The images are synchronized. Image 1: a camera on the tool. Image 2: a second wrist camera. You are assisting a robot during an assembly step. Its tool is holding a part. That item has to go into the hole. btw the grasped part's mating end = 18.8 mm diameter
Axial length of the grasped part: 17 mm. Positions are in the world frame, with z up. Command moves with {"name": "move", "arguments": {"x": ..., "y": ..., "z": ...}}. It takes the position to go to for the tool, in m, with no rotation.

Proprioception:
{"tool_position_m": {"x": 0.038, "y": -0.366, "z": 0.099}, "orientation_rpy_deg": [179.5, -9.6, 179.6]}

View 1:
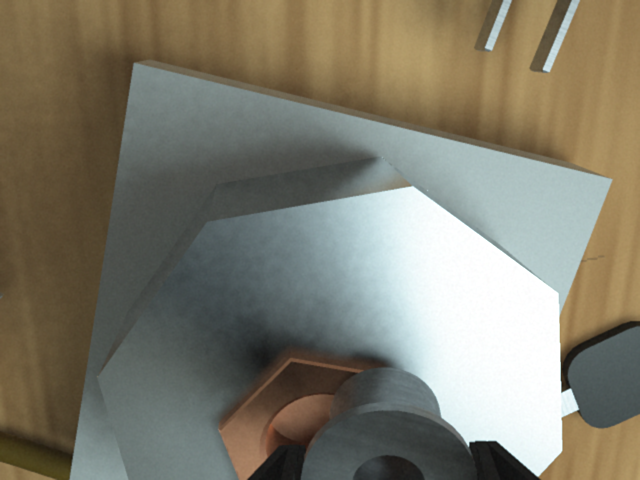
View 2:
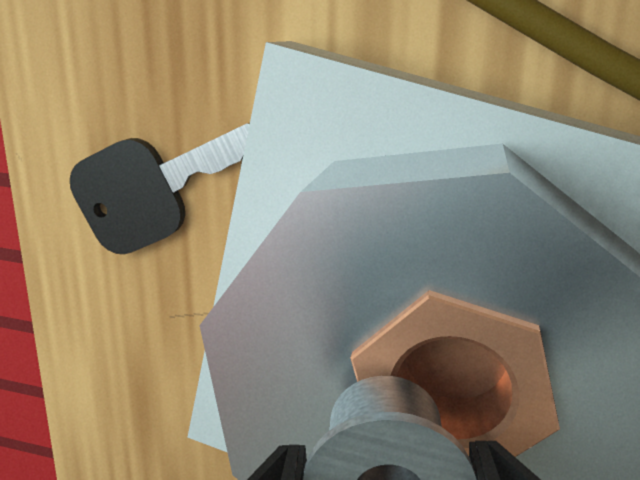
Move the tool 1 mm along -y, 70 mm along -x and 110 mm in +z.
{"name": "move", "arguments": {"x": -0.032, "y": -0.367, "z": 0.209}}
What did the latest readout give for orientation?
[179.5, -9.6, 179.6]
